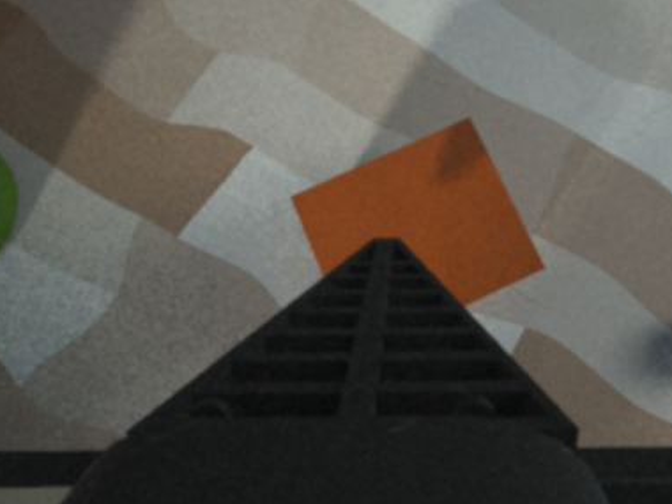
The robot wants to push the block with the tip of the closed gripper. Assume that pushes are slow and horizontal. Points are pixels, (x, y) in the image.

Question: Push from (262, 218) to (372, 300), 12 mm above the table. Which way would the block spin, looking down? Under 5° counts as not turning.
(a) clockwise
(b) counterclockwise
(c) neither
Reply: b
